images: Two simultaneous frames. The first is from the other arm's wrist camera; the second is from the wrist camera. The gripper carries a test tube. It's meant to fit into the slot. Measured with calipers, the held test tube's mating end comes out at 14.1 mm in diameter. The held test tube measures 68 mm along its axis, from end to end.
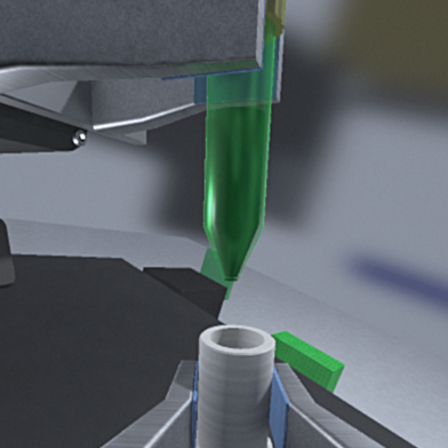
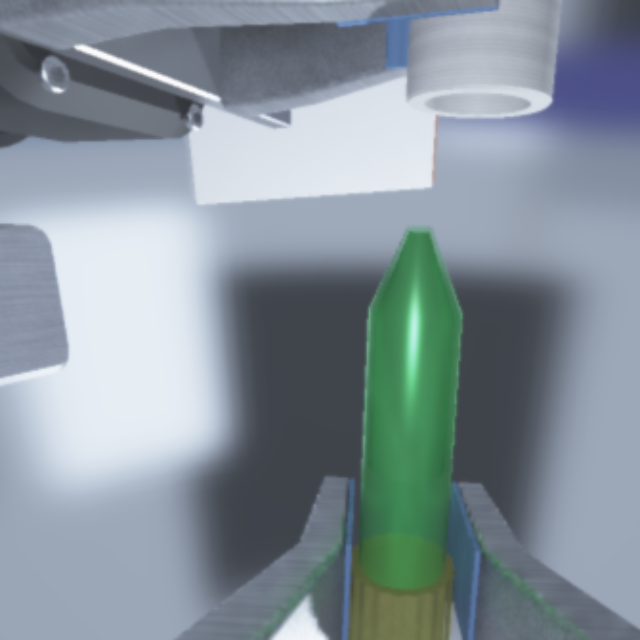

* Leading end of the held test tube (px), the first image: (231, 279)
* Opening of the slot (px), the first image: (237, 337)
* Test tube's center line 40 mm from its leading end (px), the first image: (238, 102)
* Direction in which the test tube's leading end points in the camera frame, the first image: [-0.03, 0.98, 0.20]
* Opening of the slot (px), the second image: (476, 104)
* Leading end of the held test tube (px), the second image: (419, 226)
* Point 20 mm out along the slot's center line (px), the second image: (466, 245)
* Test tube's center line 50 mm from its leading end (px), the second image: (402, 538)
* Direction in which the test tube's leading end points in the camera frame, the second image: [0.04, -0.99, -0.16]
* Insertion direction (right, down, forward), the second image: [0.04, -0.99, -0.17]
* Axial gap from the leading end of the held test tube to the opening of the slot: 0.018 m
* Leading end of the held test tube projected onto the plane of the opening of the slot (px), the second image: (427, 102)
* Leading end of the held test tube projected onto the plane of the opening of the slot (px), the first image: (228, 347)

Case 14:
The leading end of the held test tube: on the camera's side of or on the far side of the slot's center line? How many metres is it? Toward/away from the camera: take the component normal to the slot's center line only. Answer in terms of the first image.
Camera's side, 0.007 m

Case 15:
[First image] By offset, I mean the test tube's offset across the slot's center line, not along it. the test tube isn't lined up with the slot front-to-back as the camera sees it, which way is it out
forward, toward the camera

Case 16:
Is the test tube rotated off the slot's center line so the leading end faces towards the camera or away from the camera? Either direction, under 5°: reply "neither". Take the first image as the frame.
neither

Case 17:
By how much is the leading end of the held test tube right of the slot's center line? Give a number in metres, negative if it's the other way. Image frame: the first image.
-0.002

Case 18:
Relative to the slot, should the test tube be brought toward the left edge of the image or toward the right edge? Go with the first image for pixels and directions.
It should be brought toward the right edge.
